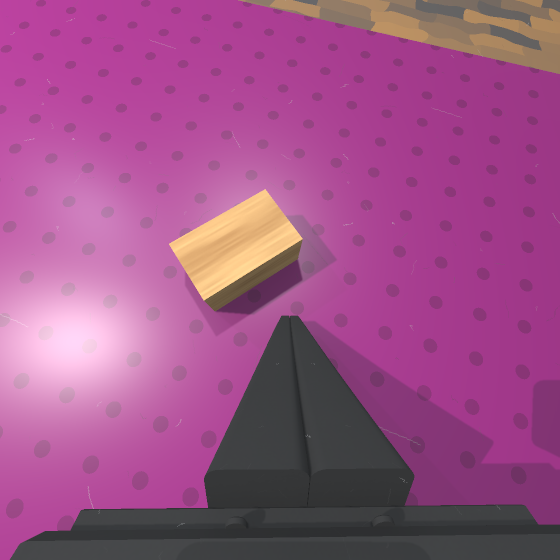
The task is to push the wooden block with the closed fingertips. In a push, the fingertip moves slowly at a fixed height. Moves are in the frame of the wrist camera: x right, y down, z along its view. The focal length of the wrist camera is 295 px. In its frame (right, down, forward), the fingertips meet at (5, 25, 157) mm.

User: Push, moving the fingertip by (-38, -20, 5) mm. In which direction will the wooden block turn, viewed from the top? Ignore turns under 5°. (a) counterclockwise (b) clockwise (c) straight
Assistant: b

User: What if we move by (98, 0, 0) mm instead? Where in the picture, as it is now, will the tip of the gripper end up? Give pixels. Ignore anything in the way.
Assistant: (473, 327)
